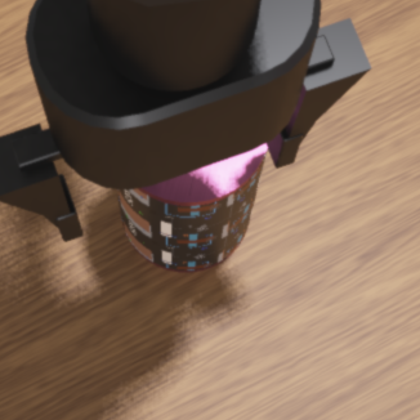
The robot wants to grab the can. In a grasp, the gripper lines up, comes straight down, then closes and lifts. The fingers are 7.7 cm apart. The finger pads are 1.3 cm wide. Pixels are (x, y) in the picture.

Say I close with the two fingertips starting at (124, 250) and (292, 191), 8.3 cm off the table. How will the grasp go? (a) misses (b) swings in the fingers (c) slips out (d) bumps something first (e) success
c
